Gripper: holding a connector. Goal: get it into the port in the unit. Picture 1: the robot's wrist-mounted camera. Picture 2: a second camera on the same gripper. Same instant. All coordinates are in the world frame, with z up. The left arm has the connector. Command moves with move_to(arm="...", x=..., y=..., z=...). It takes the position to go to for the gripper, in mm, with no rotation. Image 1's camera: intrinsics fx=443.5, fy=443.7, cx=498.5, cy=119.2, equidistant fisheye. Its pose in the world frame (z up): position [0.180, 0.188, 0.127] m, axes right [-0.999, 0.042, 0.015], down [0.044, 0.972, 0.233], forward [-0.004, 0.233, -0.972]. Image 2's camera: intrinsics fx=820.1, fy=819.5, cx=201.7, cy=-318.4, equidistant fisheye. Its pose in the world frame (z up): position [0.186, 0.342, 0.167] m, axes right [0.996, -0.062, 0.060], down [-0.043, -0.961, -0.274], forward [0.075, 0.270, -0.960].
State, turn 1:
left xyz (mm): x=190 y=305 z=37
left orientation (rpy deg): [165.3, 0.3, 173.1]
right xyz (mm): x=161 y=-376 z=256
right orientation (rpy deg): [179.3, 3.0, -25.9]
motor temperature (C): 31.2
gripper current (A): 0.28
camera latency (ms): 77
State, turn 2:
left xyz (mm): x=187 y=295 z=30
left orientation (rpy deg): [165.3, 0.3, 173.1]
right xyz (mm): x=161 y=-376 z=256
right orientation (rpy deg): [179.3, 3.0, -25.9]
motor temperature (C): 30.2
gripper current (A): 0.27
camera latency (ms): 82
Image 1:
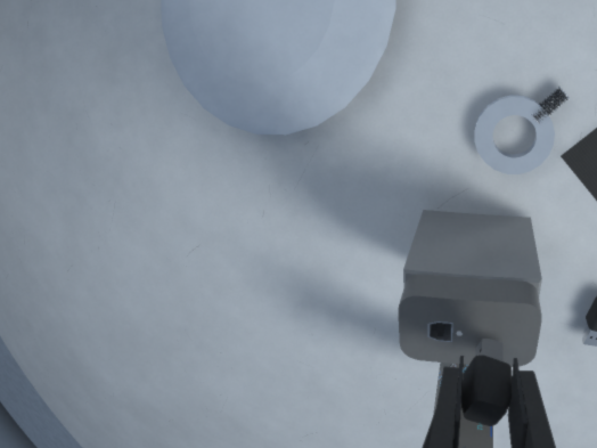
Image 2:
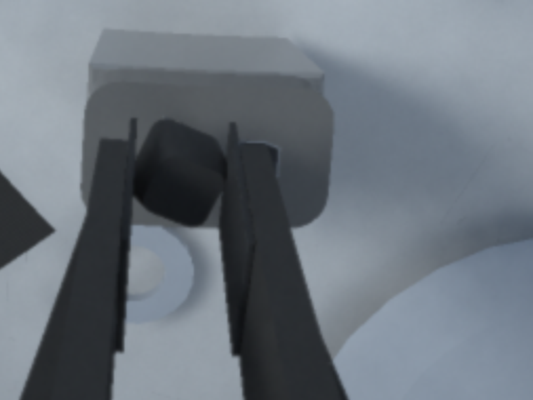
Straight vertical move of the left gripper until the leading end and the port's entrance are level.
move_to(arm="left", x=187, y=295, z=29)

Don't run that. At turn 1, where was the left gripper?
x=190 y=305 z=37

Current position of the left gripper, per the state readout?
x=187 y=295 z=30
